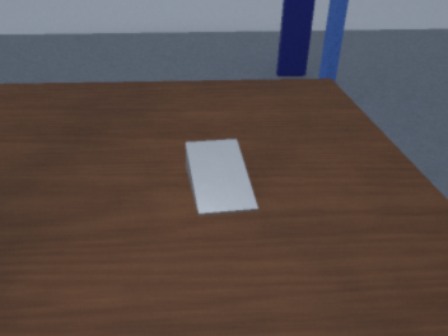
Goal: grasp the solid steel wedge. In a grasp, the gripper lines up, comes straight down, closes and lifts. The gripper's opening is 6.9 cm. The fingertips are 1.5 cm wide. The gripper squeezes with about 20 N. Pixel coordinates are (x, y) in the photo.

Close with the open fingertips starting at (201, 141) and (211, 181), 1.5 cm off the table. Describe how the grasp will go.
It slips out of the fingers as they lift.
